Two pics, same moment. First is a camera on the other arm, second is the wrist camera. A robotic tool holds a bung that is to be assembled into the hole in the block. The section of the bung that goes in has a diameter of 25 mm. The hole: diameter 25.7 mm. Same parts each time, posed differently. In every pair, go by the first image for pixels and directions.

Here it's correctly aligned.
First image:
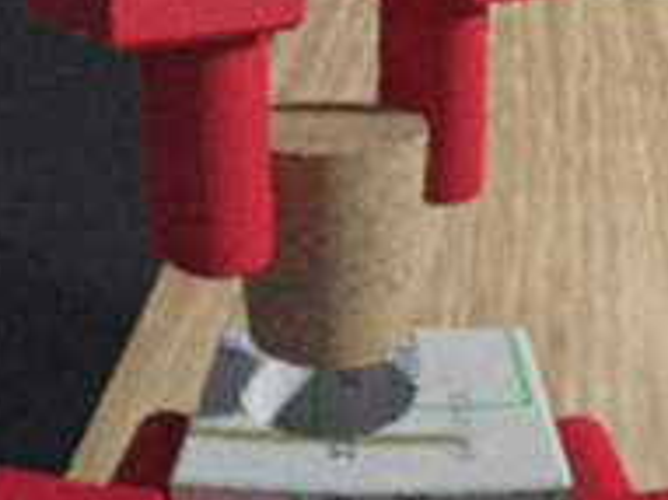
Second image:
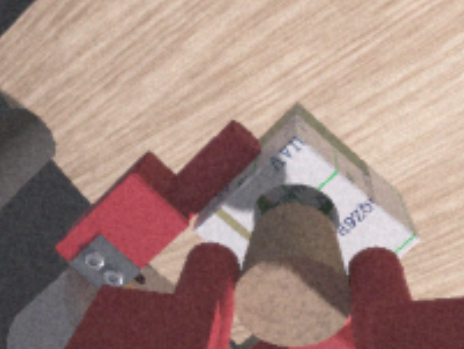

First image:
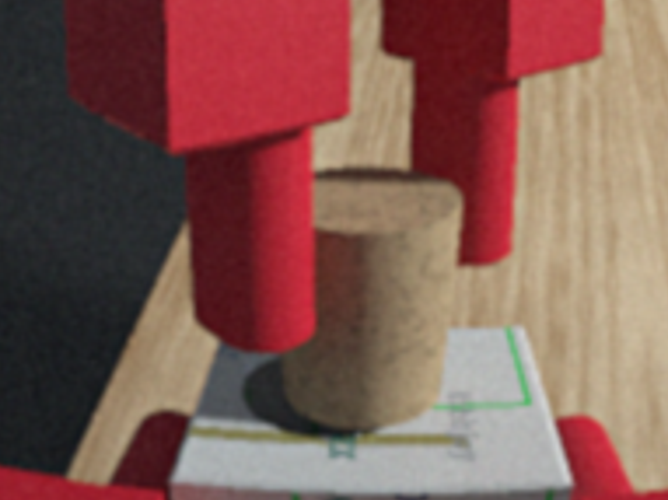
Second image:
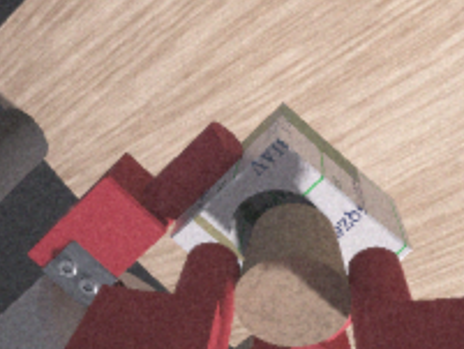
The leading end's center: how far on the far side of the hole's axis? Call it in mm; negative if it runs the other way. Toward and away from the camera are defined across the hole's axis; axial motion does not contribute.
0.9
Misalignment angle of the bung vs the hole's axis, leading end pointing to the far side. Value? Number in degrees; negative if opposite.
0
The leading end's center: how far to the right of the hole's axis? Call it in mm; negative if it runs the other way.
5.1

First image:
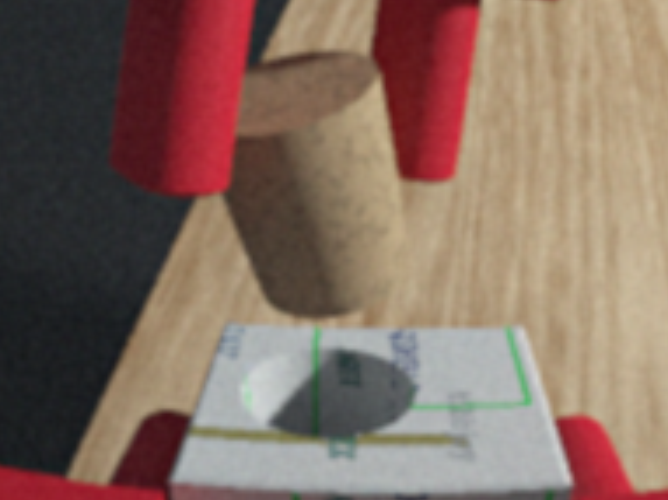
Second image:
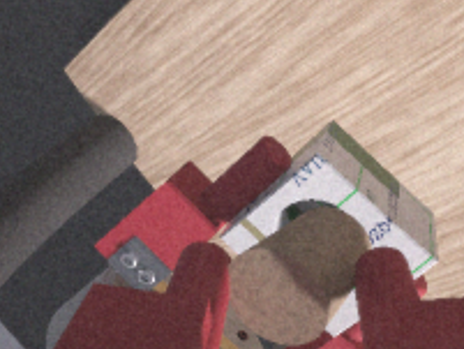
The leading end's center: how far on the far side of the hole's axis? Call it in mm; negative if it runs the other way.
9.3
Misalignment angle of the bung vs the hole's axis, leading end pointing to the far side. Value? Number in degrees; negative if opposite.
10
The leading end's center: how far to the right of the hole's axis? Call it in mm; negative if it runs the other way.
1.1
